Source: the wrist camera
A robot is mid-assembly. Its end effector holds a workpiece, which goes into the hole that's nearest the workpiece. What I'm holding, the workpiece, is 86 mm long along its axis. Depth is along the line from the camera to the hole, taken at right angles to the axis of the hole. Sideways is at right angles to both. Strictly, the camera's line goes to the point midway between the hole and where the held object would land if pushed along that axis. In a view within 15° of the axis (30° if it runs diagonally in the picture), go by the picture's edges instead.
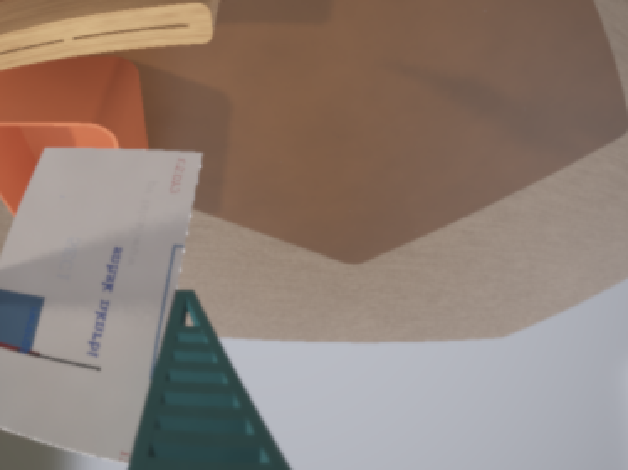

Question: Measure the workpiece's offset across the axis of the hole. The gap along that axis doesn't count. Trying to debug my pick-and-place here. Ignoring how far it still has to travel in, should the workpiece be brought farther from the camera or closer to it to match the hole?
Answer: Farther
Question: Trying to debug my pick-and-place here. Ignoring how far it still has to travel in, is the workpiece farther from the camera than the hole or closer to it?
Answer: Closer
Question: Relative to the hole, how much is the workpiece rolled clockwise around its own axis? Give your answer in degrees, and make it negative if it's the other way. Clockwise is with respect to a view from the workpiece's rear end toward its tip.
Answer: +2.5
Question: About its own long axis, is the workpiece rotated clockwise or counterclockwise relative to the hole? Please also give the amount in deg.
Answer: Clockwise, 2.5 degrees
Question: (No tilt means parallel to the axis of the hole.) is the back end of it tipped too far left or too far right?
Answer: left
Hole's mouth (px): (127, 31)
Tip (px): (118, 149)
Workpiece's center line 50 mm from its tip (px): (70, 302)
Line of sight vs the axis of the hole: 36.4 degrees
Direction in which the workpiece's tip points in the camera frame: [0.09, -0.87, 0.48]
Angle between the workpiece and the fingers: 32.6 degrees
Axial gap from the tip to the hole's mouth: 69 mm
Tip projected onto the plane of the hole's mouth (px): (158, 28)
